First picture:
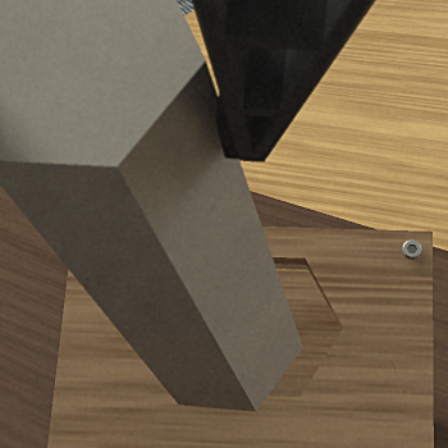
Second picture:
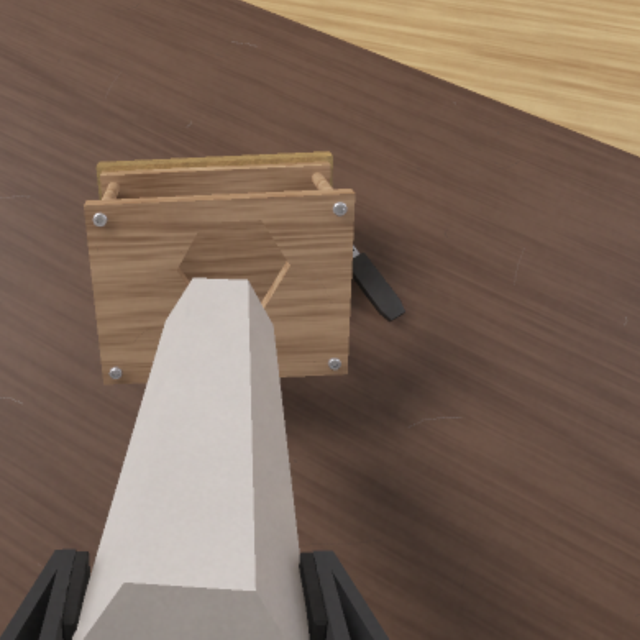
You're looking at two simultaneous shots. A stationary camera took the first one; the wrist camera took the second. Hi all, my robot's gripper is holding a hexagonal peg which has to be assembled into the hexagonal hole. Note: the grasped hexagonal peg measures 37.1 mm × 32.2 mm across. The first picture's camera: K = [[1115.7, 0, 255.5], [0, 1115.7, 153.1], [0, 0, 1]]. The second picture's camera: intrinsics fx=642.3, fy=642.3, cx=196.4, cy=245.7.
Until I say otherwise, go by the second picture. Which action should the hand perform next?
Tilt the hexagonal peg's rear end 4° to the right and 5° away from the viewer, pivoting on its tip. Roll it 3° anticlockwise, as seen from its rear end. Move the hexagonal peg 7.4 mm to the right and 9.5 mm toward the viewer. Then push it straight in.
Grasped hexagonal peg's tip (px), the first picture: (226, 341)
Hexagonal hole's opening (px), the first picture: (262, 324)
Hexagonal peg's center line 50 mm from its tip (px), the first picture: (186, 268)
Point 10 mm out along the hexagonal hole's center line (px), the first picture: (259, 315)
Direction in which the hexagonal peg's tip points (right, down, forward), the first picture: [0.13, 0.44, 0.89]
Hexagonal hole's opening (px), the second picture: (233, 268)
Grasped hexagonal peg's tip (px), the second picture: (219, 323)
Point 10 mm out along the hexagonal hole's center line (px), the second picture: (235, 278)
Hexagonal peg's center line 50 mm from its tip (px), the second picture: (212, 395)
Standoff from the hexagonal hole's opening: 24.5 mm
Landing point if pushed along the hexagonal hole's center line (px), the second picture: (216, 293)
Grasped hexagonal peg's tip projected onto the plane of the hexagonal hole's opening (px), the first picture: (234, 361)
